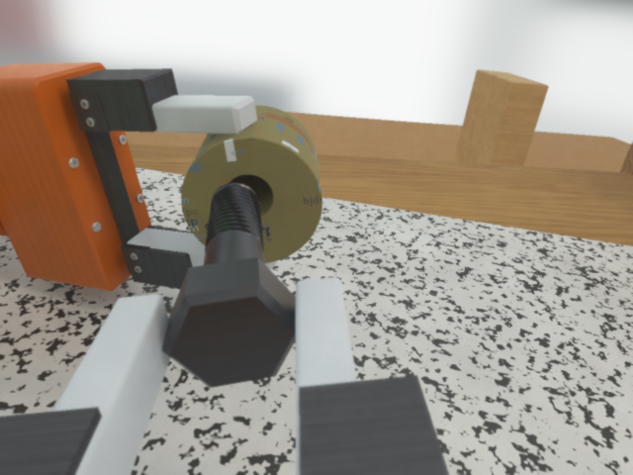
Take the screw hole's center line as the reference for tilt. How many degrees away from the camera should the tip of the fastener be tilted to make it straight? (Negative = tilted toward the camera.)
-2.1°
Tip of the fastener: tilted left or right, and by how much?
Left by 5.4°
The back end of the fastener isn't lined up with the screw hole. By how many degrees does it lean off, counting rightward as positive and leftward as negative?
+5.4°
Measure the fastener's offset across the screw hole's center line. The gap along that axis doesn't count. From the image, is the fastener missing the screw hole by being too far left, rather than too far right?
Yes
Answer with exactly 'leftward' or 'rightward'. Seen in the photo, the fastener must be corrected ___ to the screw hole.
rightward
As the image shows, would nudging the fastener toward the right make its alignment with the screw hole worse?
No
